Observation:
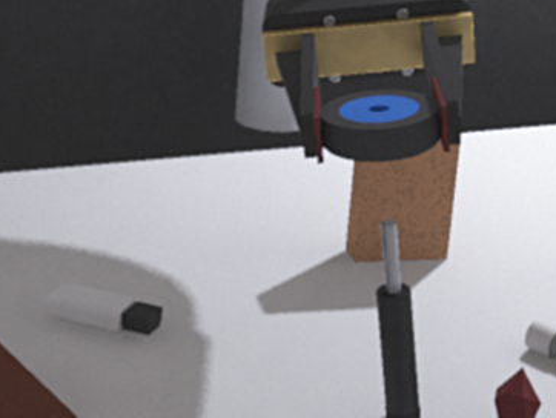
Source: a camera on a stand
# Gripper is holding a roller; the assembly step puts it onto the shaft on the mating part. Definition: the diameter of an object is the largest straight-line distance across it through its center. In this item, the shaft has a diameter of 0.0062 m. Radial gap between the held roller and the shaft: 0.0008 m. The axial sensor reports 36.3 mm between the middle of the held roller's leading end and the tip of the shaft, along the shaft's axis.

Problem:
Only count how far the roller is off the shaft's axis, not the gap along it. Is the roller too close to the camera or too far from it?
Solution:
Too close

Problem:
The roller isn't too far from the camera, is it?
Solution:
No, it isn't.

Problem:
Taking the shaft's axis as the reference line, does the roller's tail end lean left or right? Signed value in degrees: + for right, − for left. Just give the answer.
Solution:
1

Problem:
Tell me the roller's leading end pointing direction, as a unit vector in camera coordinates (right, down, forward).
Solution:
[0.07, 0.96, 0.28]

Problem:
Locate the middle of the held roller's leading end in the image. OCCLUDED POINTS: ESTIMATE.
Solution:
(381, 141)

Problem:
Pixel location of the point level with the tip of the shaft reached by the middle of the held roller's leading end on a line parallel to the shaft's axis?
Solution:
(388, 229)

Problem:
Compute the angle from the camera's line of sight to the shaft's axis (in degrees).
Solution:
65 degrees

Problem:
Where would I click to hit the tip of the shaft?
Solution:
(388, 223)

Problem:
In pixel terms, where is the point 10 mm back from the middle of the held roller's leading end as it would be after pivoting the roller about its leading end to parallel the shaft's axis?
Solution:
(379, 116)
